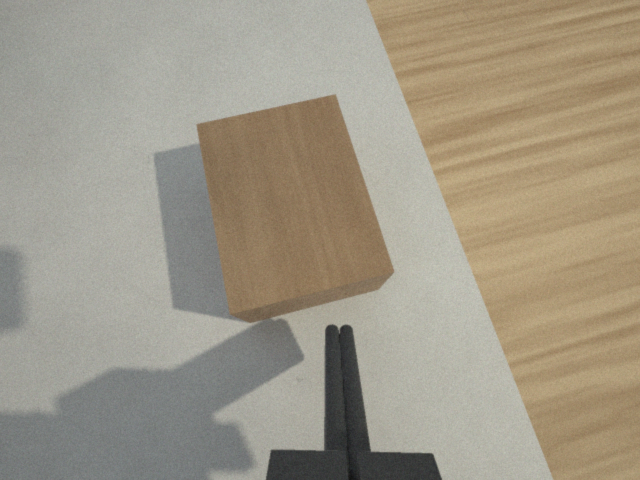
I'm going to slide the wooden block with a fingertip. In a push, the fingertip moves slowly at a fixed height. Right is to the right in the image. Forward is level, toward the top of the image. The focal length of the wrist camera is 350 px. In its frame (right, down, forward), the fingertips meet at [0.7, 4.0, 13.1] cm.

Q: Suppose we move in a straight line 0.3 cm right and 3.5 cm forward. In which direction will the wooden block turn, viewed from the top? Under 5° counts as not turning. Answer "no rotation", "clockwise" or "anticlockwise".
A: anticlockwise
